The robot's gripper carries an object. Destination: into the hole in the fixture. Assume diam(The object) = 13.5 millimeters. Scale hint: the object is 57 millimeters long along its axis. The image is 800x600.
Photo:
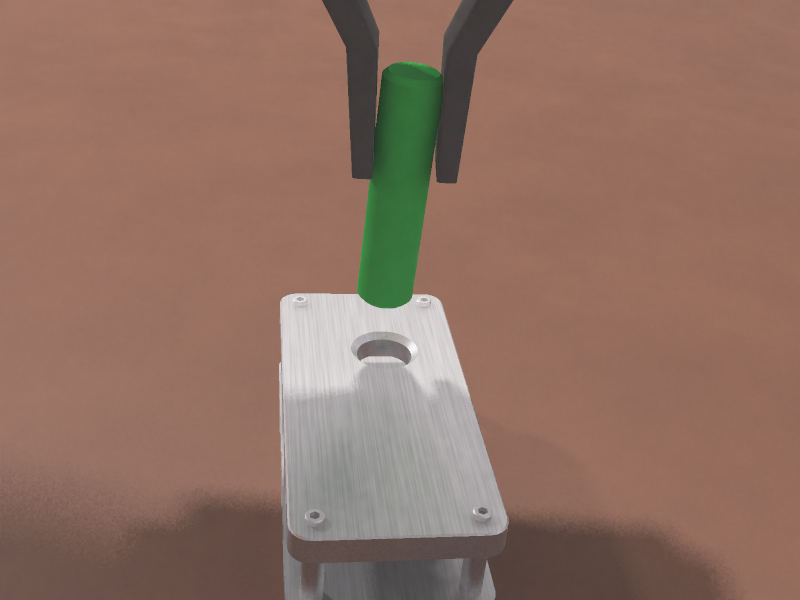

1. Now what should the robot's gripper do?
Swing the object's back end 2.5° left, pivoting on its bottom. Shift the object 1.2 mm right and 7.5 mm away from the camera. Then push it straight in.
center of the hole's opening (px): (384, 349)
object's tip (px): (384, 296)
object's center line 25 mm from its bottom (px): (396, 204)
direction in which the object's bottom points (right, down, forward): [-0.12, 0.84, 0.53]
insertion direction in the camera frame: [-0.08, 0.86, 0.51]
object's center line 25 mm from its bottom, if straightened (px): (391, 202)
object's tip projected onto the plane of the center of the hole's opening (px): (378, 365)
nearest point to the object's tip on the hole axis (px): (390, 281)
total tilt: 3.0°
